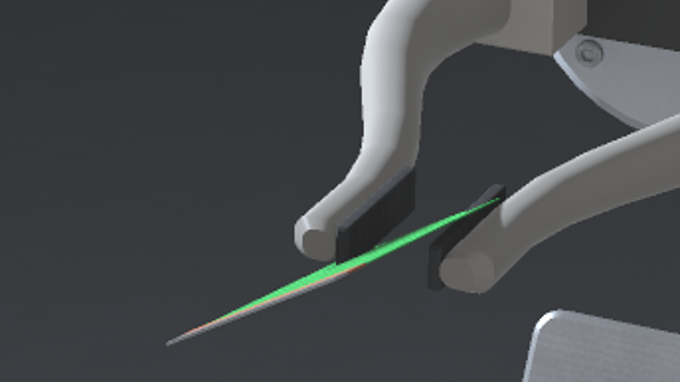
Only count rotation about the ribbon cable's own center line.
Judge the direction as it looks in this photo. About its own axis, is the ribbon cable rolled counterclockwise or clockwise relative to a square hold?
Counterclockwise
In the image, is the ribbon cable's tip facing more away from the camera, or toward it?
Toward
